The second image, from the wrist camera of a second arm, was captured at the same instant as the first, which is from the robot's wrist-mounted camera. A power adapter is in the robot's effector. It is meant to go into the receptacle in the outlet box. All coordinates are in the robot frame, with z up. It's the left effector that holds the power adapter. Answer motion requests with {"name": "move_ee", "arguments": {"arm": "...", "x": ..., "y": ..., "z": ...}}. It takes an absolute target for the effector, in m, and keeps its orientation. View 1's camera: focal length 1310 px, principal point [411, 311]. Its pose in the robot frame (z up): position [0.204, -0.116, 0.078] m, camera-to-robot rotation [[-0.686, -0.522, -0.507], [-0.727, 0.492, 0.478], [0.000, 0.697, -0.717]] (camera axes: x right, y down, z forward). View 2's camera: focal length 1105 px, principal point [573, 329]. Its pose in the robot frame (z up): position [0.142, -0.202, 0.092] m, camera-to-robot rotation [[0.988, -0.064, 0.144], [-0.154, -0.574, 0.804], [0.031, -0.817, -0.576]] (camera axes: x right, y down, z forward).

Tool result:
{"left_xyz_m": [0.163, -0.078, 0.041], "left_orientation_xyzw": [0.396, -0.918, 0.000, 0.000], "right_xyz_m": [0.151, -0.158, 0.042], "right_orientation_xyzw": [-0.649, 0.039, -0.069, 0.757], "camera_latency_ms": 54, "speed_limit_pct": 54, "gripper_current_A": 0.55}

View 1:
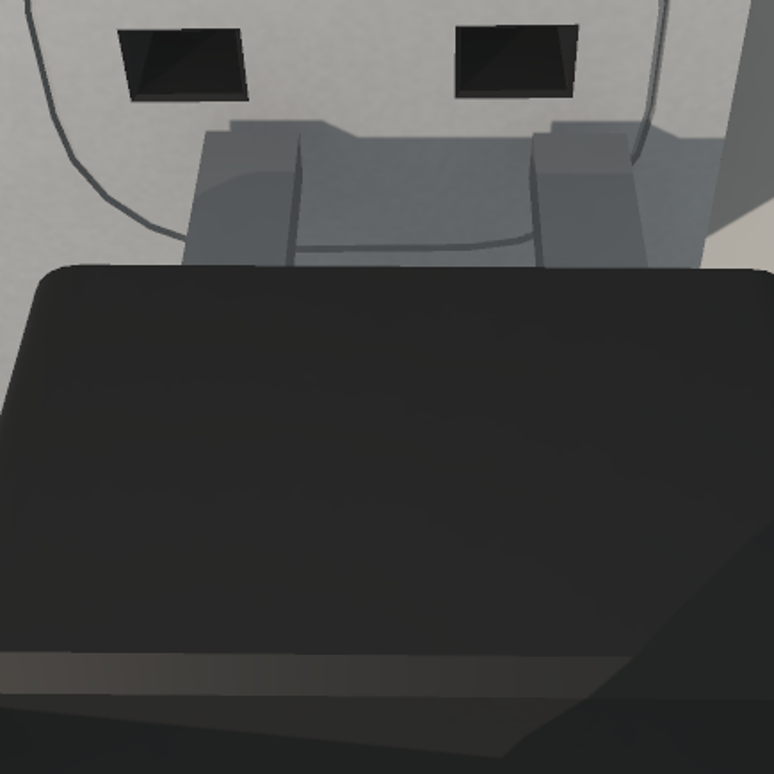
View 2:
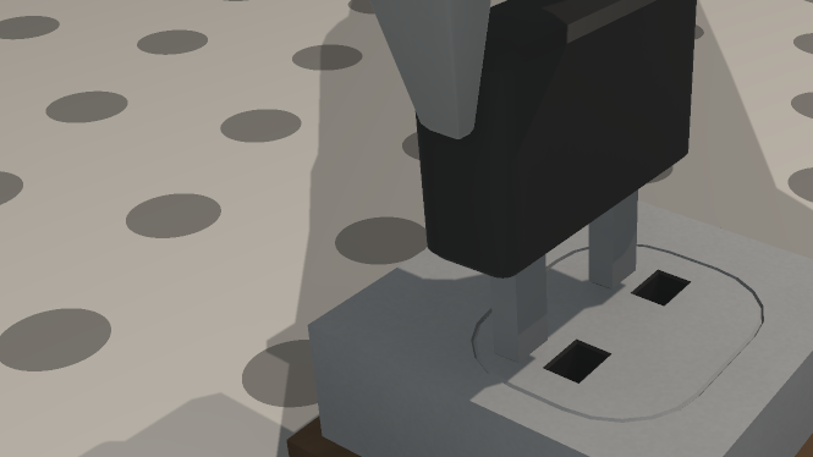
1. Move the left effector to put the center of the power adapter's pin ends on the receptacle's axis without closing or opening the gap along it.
{"name": "move_ee", "arguments": {"arm": "left", "x": 0.170, "y": -0.079, "z": 0.041}}
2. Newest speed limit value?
54%
